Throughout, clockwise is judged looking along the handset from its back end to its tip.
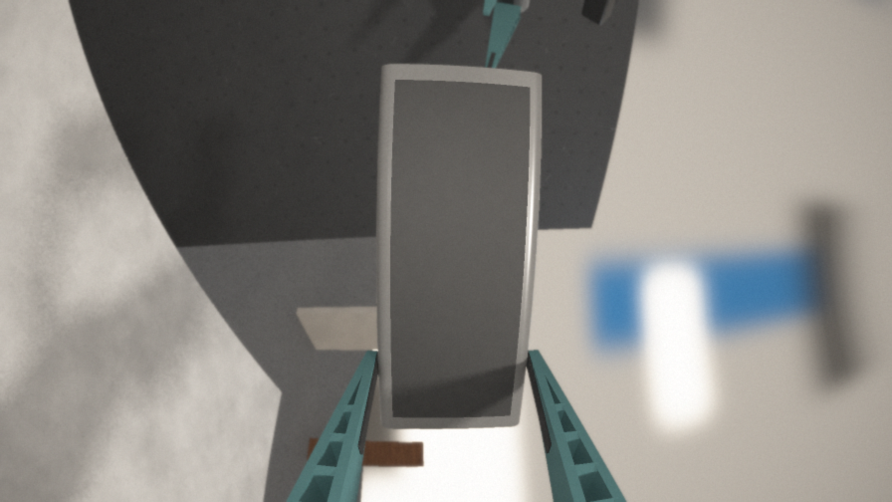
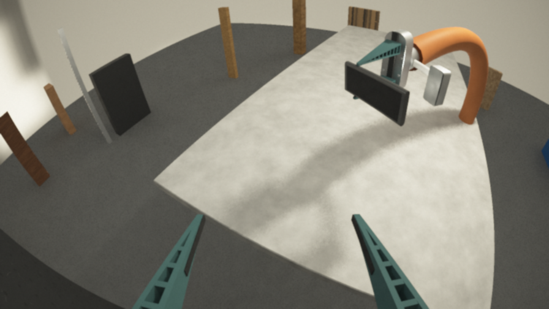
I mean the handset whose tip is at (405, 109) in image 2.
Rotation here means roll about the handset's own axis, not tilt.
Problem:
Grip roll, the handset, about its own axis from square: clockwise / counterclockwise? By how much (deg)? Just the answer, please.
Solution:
Clockwise, 4 degrees
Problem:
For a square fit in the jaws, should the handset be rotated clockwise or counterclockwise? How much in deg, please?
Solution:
Counterclockwise, 4 degrees
